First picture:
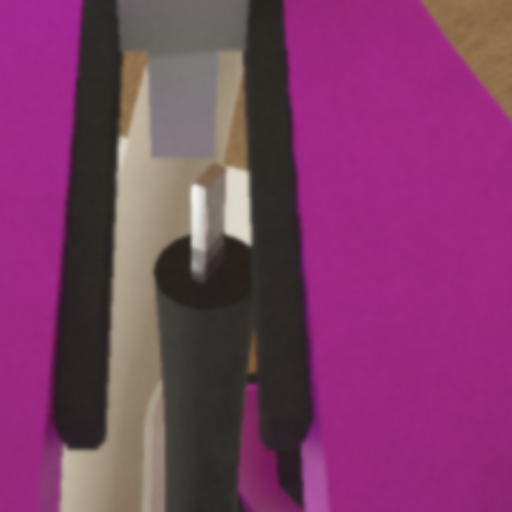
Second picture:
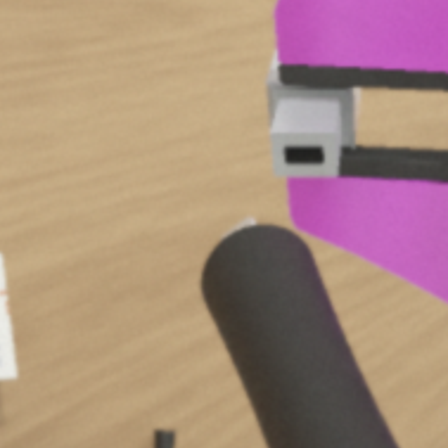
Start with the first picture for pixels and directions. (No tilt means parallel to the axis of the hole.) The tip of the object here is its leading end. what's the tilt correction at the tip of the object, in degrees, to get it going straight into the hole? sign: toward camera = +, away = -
+16°

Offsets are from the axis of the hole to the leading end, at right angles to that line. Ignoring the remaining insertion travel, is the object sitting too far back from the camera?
Yes.

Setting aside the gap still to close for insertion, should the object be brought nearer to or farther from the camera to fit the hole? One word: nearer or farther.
nearer

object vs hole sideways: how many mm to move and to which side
2.2 mm, left

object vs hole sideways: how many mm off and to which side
2.2 mm, right
